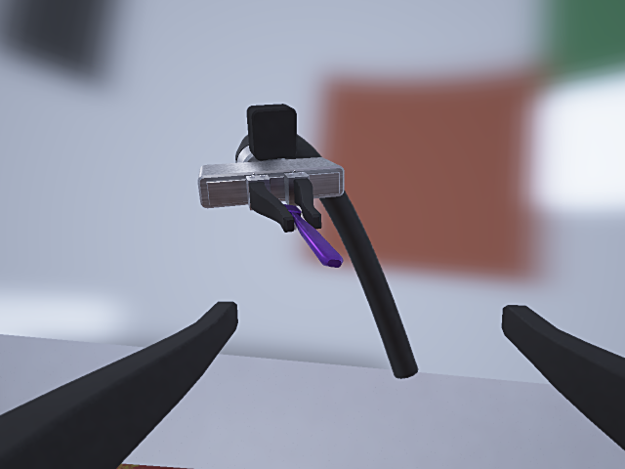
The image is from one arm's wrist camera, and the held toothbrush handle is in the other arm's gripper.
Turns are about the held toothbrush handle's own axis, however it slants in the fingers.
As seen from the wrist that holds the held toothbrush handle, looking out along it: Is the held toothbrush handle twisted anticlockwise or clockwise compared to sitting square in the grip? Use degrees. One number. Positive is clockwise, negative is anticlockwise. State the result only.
-14
